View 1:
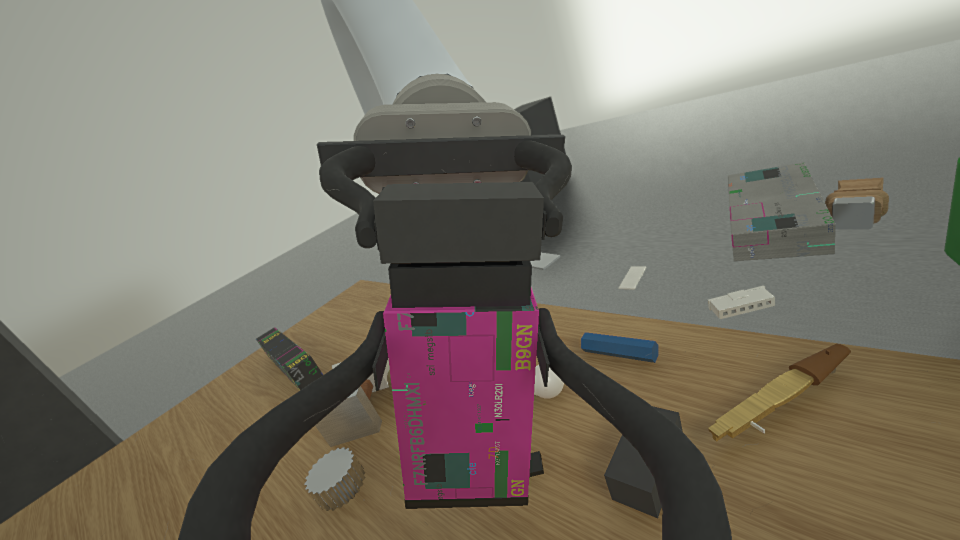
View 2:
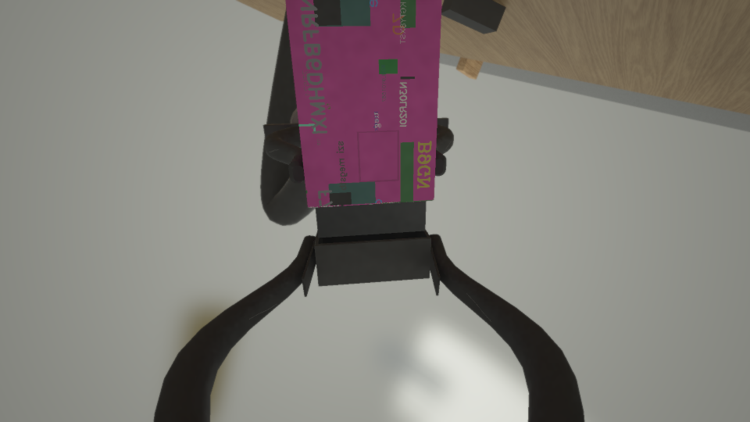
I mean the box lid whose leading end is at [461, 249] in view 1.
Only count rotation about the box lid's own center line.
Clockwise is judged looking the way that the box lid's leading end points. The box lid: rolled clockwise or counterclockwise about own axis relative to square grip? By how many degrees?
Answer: clockwise, 6°
